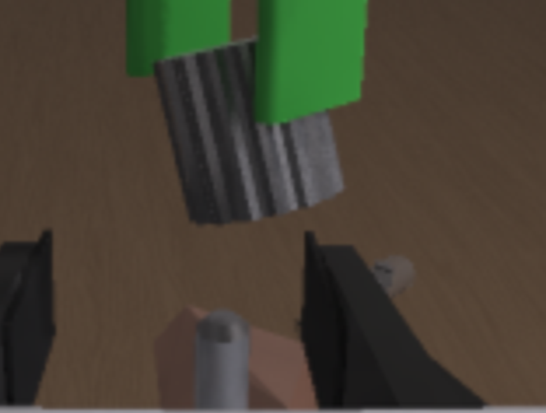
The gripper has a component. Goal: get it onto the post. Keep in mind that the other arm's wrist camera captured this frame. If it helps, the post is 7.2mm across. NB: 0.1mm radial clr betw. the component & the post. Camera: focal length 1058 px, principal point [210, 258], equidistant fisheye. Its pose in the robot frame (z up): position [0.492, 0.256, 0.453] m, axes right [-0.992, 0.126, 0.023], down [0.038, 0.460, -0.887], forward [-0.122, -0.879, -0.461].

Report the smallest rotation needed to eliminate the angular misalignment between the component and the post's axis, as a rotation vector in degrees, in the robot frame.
[-16, -12, 0]

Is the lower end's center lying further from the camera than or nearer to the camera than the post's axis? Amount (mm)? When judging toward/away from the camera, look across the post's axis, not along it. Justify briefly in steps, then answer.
Lower end at [266, 202], post at [223, 317]
Gap along the axis ≈ 18.5 mm
Pushed straight on, it lands at [259, 336]
Its miss has a component of 16.9 px nearer to the camera
Scale that way ≈ 4.03 px/mm
Offset = 16.9 / 4.03 = 4.2 mm
Answer: 4.2 mm nearer

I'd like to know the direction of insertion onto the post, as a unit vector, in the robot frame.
[0.00, 0.00, -1.00]

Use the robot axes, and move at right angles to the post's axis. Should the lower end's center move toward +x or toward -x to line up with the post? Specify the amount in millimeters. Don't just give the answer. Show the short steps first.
Move to the right ≈ -4.8 mm, along [-0.98, 0.17, 0.00]
Move further from the camera ≈ 4.2 mm, along [-0.17, -0.98, 0.00]
x: -4.8 × -0.98 + 4.2 × -0.17 = 4.0 mm
Answer: 4.0 mm +x

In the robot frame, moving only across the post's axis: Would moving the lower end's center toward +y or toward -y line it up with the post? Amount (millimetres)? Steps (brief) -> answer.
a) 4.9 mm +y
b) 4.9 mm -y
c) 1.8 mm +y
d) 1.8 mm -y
Move to the right ≈ -4.8 mm, along [-0.98, 0.17, 0.00]
Move further from the camera ≈ 4.2 mm, along [-0.17, -0.98, 0.00]
y: -4.8 × 0.17 + 4.2 × -0.98 = -4.9 mm
Answer: b

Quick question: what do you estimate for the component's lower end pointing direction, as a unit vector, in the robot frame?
[-0.21, 0.28, -0.94]

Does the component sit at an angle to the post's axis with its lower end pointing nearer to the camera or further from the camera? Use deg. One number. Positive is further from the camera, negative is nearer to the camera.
-14
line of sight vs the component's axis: 80 deg
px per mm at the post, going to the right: 7.7
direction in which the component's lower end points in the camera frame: [0.22, 0.95, 0.21]
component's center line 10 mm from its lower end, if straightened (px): [270, 123]
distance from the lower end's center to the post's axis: 6.3 mm
